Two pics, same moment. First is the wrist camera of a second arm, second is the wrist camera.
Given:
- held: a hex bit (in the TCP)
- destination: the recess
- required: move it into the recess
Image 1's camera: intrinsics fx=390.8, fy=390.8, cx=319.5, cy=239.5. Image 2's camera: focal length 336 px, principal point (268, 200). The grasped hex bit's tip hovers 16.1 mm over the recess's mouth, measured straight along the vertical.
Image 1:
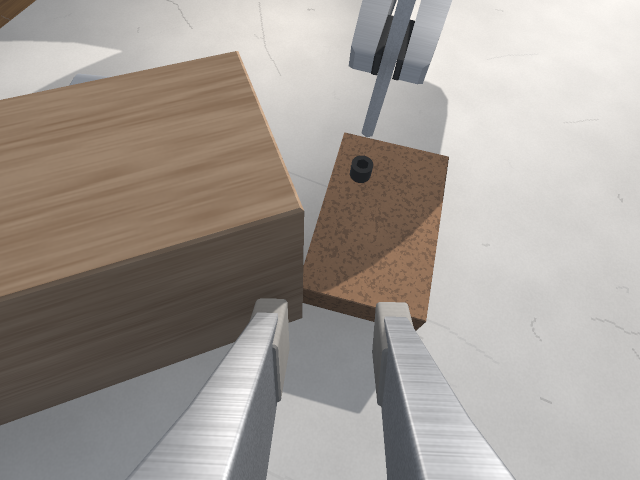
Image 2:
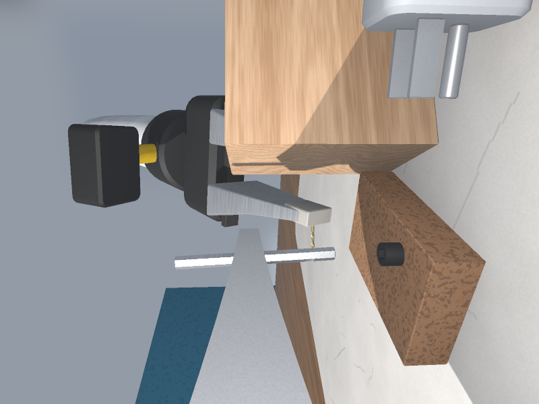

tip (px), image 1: (367, 132)
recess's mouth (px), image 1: (362, 164)
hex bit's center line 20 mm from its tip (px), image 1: (382, 83)
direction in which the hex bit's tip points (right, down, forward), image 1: [-0.09, 0.43, 0.90]
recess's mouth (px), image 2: (381, 254)
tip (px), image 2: (334, 253)
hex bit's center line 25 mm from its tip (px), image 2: (259, 257)
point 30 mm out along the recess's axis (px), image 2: (292, 255)
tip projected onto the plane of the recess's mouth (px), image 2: (381, 252)
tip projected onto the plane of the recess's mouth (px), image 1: (360, 163)
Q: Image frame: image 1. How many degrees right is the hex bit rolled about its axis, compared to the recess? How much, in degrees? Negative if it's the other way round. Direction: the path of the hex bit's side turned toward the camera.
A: -2
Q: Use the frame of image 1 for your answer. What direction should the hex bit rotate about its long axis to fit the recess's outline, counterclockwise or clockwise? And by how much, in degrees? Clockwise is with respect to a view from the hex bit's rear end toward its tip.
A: 2° counterclockwise
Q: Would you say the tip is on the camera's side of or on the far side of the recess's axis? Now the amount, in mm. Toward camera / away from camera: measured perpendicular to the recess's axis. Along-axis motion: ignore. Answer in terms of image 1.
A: 0 mm
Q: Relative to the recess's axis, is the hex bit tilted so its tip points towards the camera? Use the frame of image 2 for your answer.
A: yes
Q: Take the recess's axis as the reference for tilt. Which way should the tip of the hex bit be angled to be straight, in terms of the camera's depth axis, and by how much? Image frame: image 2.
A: Away from the camera, 2°
